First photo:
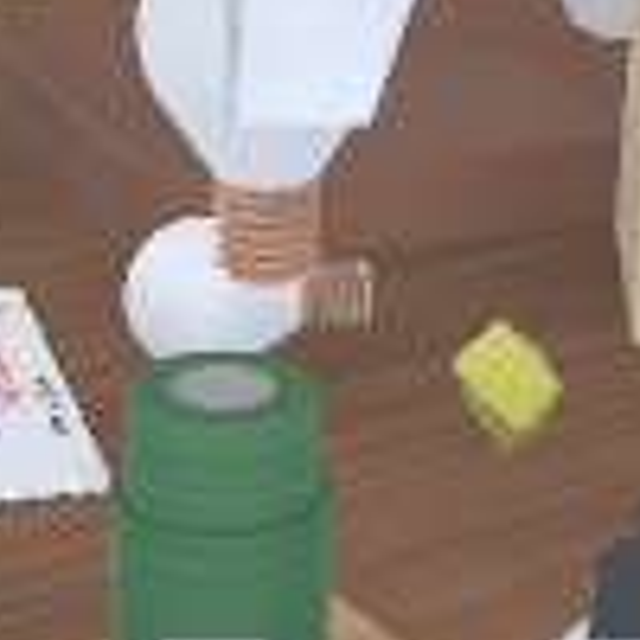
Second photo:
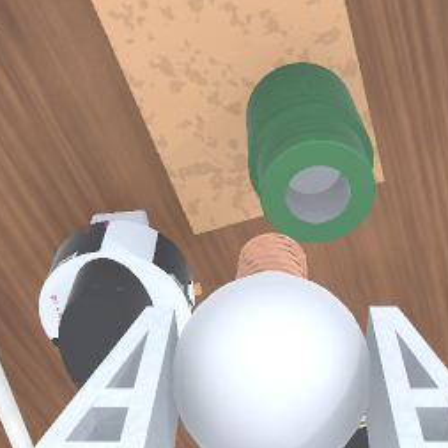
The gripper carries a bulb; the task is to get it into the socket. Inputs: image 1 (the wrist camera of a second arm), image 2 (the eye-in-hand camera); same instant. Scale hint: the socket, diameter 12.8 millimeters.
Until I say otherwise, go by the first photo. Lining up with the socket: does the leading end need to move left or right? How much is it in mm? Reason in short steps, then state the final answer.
Leading end at (267, 267), socket at (222, 386)
Gap along the axis ≈ 18.5 mm
Pushed straight in, it lands at (265, 418)
Its miss has a component of 43.5 px right
Scale that way ≈ 8.6 px/mm
Offset = 43.5 / 8.6 = 5.1 mm
Answer: left, 5.1 mm
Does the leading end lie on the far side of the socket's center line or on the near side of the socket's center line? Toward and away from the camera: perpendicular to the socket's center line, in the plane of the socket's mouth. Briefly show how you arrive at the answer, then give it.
The first photo: leading end at (267, 267), socket at (222, 386)
The second photo: leading end at (272, 260), socket at (318, 195)
Let g be the gap along the axis, d the offset away from the first photo's camera, and s the offset to the right in the first photo
s ≈ 5.1 mm
In the first photo it looks 13.3 mm out along the axis: 0.92 g + 0.4 d = 13.3
In the second photo it looks -10.3 mm across the axis (right is positive): 0.87 d - 0.5 s = -10.3
Solving: g = 18.3 mm, d = -8.9 mm
Answer: near side
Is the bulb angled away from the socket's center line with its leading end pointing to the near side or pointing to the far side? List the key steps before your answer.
Leading end at (267, 267)
10 mm back along its center line: (266, 183)
If it were straight, that would be at (268, 181)
The difference has a component of 1.8 px to the near side
At about 2.92 px/mm, that's 1.8 / 2.92 = 0.6 mm
Its rear end leans asin(0.6 / 10) = 3° that way, so its leading end points to the far side
Answer: far side
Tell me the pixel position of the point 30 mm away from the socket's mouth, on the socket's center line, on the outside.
(222, 143)
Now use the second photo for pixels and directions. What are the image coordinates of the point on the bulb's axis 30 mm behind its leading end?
(271, 385)
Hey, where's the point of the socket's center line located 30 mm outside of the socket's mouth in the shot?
(339, 288)
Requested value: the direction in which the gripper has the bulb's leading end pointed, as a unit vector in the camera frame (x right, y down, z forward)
[0.00, -0.52, 0.86]
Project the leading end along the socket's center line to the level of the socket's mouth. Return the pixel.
(267, 206)
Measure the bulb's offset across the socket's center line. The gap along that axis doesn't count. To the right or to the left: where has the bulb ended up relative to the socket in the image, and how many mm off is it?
To the left, 10.3 mm
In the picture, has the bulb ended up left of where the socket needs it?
Yes
